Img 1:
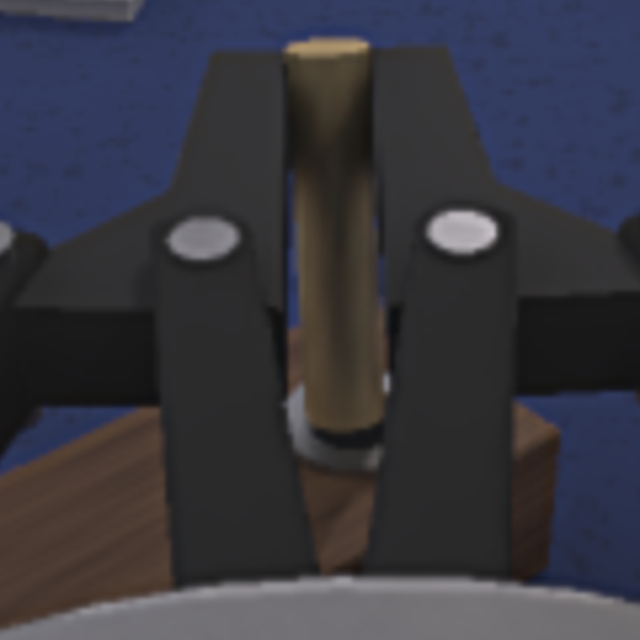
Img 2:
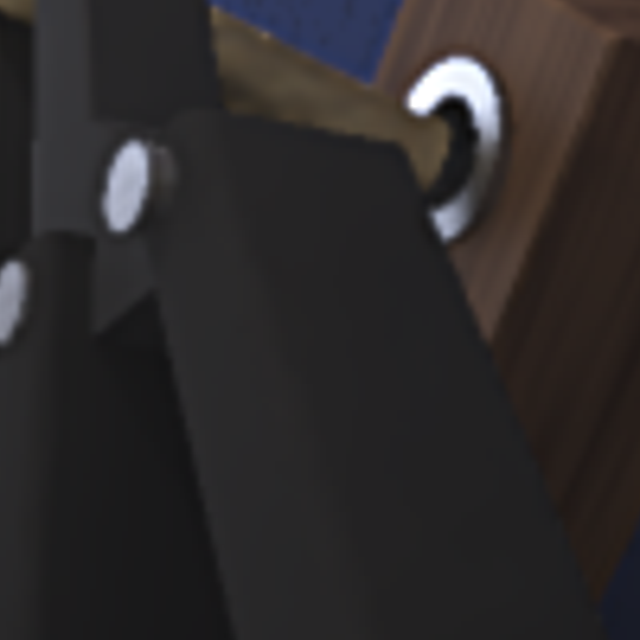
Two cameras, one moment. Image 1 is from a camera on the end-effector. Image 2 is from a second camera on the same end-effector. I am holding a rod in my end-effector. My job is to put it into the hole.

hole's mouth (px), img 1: (355, 417)
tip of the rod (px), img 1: (345, 414)
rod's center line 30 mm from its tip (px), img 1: (329, 88)
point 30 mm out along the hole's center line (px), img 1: (348, 141)
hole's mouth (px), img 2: (443, 151)
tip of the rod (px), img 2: (422, 166)
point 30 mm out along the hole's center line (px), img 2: (51, 74)
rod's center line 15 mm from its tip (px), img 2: (238, 75)
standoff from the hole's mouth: 1.3 mm
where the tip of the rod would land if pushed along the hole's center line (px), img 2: (437, 168)
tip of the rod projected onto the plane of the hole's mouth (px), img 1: (345, 424)

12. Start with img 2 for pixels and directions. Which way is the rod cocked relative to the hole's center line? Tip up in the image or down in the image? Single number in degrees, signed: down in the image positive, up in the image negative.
+15

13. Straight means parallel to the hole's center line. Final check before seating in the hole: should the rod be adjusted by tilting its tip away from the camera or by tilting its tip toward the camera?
It should be adjusted by tilting its tip 11° away from the camera.

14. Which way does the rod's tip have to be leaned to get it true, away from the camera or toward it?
Away

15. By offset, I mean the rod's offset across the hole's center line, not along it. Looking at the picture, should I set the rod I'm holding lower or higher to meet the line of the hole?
higher

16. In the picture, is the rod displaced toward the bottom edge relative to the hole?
Yes

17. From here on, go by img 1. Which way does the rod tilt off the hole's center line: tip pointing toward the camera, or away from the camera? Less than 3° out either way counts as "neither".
toward

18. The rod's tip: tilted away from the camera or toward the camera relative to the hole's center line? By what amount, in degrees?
toward, 19°
